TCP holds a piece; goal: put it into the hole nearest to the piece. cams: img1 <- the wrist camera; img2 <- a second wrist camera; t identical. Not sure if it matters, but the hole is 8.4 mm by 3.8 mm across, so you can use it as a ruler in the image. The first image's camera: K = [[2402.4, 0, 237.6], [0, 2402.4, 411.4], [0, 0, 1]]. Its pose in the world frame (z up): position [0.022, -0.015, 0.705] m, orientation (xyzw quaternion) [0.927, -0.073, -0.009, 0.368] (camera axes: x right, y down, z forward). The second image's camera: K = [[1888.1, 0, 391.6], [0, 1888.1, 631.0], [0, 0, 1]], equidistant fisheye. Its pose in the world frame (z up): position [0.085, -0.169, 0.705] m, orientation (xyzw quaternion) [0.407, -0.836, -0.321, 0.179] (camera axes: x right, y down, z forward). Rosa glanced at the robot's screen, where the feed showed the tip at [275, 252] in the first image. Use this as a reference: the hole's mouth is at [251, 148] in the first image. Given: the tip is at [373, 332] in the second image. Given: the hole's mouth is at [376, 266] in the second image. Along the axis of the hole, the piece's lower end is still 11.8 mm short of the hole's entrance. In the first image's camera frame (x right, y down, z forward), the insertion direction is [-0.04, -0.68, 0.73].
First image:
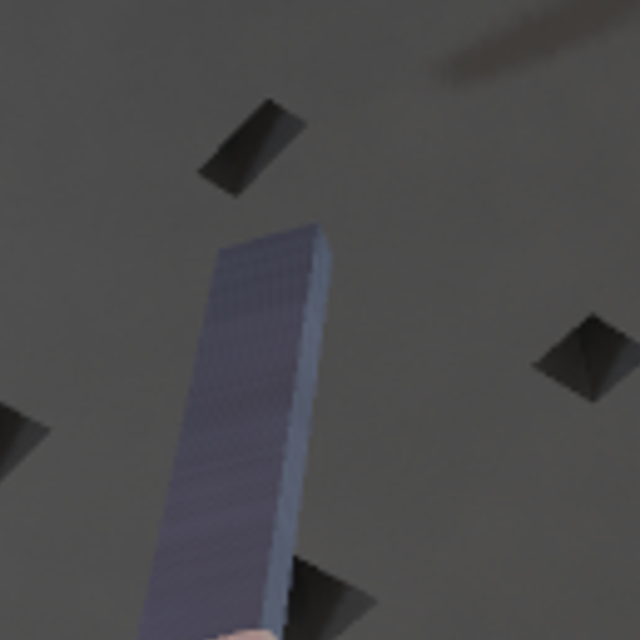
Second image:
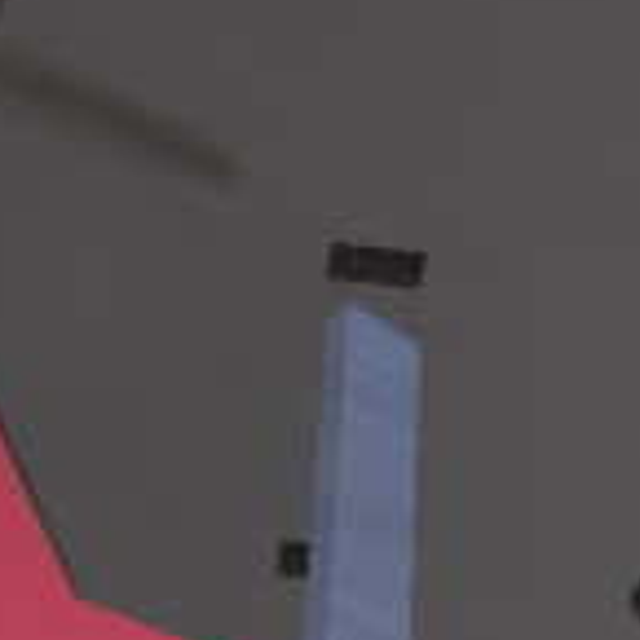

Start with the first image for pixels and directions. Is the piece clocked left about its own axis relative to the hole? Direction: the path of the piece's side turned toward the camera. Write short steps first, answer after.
Across its tip, its midline runs from [225, 266] to [325, 238]
Matched to the hole, that would run from [241, 286] to [309, 217]
So it's rolled about 31° right
Answer: No

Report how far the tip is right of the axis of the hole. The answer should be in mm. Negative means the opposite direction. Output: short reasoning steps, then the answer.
Tip at [275, 252], hole at [251, 148]
Gap along the axis ≈ 11.8 mm
Pushed straight in, it lands at [267, 148]
Its miss has a component of 15.6 px right
Scale that way ≈ 13.88 px/mm
Offset = 15.6 / 13.88 = 1.1 mm
Answer: +1.1

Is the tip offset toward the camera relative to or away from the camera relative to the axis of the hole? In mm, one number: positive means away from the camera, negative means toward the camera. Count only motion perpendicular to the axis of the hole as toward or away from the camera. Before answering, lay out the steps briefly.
The first image: tip at [275, 252], hole at [251, 148]
The second image: tip at [373, 332], hole at [376, 266]
Let g be the gap along the axis, d the offset away from the first image's camera, and s the offset to the right in the first image
s ≈ 1.1 mm
In the first image it looks 7.2 mm out along the axis: 0.6 g + 0.8 d = 7.2
In the second image it looks 5.4 mm out along the axis: 0.53 g - 0.43 d - 0.73 s = 5.4
Solving: g = 11.8 mm, d = 0.1 mm
Answer: +0.1

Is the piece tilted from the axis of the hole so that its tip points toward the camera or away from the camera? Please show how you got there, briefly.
Tip at [275, 252]
30 mm back along its center line: [231, 512]
If it were straight, that would be at [299, 572]
The difference has a component of 57.5 px toward the camera
At about 11.76 px/mm, that's 57.5 / 11.76 = 4.9 mm
Its rear end leans asin(4.9 / 30) = 9° that way, so its tip points away from the camera
Answer: Away

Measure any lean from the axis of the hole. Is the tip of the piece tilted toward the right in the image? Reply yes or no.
yes

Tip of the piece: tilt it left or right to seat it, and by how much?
Left by 7°

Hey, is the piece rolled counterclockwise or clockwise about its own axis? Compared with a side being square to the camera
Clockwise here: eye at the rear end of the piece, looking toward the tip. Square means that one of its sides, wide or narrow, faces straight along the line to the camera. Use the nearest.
Counterclockwise
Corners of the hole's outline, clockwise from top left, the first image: [267, 97], [308, 124], [236, 198], [195, 173]
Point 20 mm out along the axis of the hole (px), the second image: [383, 401]
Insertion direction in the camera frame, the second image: [-0.04, -0.68, 0.73]
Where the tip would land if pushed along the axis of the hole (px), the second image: [369, 256]

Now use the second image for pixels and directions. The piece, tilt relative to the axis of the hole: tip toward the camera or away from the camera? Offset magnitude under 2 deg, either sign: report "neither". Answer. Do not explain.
Toward

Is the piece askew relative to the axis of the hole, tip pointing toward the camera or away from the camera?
Toward

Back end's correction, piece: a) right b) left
a

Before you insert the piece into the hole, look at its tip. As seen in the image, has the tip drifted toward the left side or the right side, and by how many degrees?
The right side, 4 degrees
